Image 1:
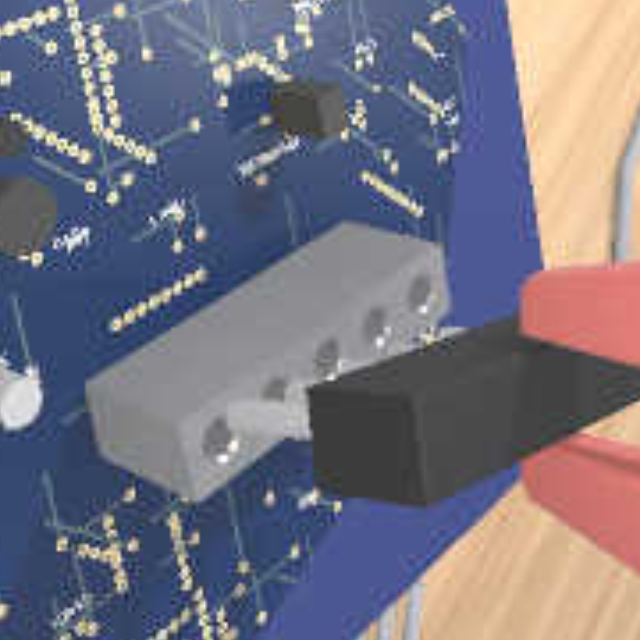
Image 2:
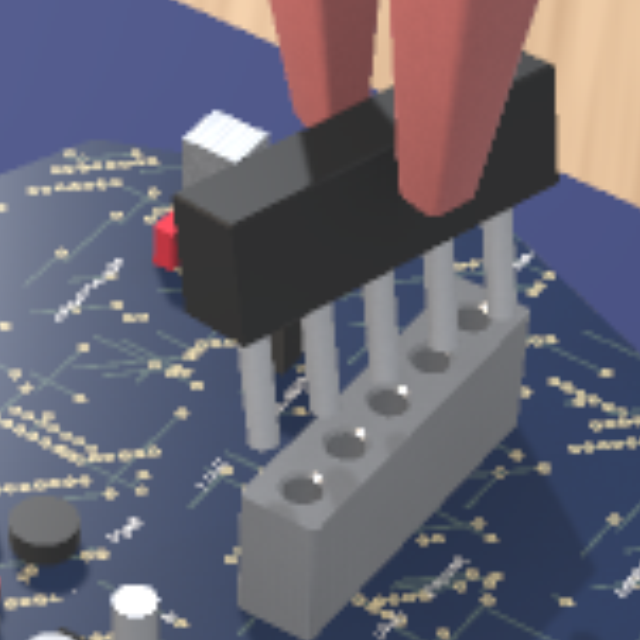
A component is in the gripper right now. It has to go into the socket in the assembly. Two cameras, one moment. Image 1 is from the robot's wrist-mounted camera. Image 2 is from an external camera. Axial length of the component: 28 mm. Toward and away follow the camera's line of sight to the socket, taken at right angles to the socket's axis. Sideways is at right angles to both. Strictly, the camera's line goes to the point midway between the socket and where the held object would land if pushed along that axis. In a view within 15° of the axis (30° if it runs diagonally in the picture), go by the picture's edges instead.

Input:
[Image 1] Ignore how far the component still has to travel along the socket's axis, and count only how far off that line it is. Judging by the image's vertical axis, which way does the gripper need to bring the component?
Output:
Up

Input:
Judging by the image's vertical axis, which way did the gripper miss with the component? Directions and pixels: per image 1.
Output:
Down

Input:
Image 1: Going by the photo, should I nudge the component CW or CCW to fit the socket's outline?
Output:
Nudge it 16° CCW.

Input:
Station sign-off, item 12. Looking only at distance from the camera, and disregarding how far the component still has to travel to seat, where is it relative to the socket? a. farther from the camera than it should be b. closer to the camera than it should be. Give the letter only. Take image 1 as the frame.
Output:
b

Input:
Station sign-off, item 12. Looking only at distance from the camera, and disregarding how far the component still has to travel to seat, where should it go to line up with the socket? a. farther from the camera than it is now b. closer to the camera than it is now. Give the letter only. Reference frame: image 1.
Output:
a

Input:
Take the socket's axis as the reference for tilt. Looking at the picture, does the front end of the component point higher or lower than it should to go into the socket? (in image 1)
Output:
lower

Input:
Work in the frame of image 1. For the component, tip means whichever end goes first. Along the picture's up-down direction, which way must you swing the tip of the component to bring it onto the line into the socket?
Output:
Upward
